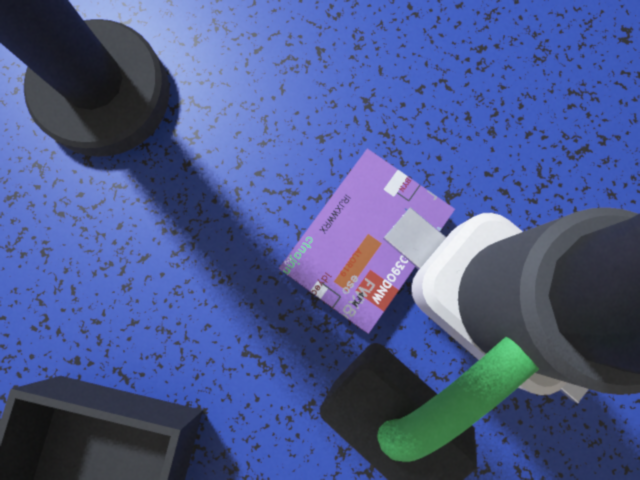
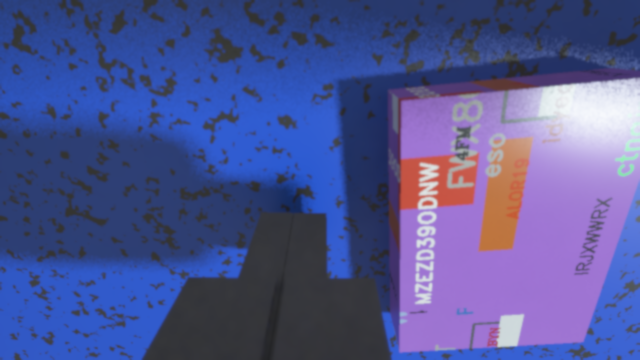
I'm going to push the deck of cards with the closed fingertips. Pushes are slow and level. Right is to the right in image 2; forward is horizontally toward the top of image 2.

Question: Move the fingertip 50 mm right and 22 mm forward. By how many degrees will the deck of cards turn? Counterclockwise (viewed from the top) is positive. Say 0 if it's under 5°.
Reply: -16

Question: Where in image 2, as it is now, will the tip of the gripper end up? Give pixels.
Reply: [447, 182]

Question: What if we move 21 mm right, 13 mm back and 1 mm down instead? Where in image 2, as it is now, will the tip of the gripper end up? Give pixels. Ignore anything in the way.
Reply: [352, 266]
